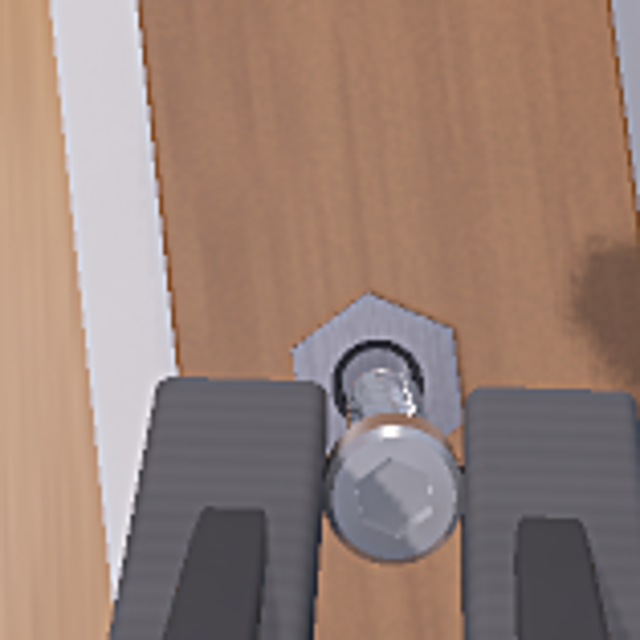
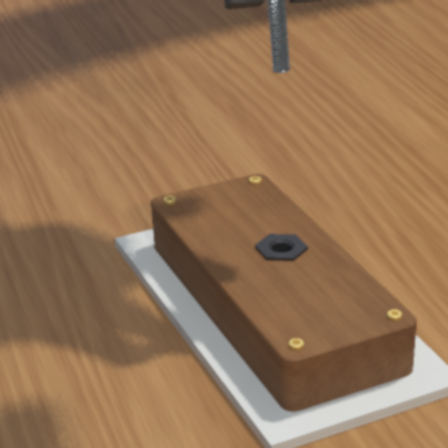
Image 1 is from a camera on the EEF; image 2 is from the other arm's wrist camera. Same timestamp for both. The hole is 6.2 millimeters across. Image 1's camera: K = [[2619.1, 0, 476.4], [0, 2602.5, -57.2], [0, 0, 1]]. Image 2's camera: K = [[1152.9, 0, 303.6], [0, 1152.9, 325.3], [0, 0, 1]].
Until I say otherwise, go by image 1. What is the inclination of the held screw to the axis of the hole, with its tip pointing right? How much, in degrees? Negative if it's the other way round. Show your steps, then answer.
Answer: Tip at (383, 404)
20 mm back along its center line: (392, 479)
If it were straight, that would be at (387, 419)
The difference has a component of 4.9 px right
At about 17.8 px/mm, that's 4.9 / 17.8 = 0.3 mm
Its rear end leans asin(0.3 / 20) = 1° that way, so its tip points left
Answer: -1
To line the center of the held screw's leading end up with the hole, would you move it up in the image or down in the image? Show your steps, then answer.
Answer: Tip at (383, 404), hole at (377, 385)
Gap along the axis ≈ 54.5 mm
Pushed straight in, it lands at (377, 378)
Its miss has a component of 7.5 px up in the image
Scale that way ≈ 11.93 px/mm
Offset = 7.5 / 11.93 = 0.6 mm
Answer: Down
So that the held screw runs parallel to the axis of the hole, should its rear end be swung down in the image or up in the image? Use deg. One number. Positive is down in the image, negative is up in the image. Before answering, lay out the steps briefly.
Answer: Tip at (383, 404)
20 mm back along its center line: (392, 479)
If it were straight, that would be at (387, 419)
The difference has a component of 60.2 px down in the image
At about 17.98 px/mm, that's 60.2 / 17.98 = 3.3 mm
Its rear end leans asin(3.3 / 20) = 9° that way, so its tip points up in the image
Answer: -9
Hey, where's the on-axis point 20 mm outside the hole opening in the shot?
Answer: (379, 394)
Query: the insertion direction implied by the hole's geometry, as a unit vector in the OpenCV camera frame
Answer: [-0.05, 0.13, 0.99]
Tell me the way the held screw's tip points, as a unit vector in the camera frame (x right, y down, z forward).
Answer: [-0.06, -0.03, 1.00]
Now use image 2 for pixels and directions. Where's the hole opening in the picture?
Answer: (281, 245)
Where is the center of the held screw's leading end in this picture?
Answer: (281, 71)
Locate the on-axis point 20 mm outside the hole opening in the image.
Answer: (281, 185)
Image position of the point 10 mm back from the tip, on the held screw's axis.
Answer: (278, 33)
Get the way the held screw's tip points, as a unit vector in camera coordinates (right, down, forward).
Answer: [0.06, 0.90, 0.44]
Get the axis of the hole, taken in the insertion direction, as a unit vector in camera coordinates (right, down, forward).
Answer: [-0.01, 0.82, 0.57]
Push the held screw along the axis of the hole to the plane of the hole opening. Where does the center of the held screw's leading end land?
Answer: (282, 246)
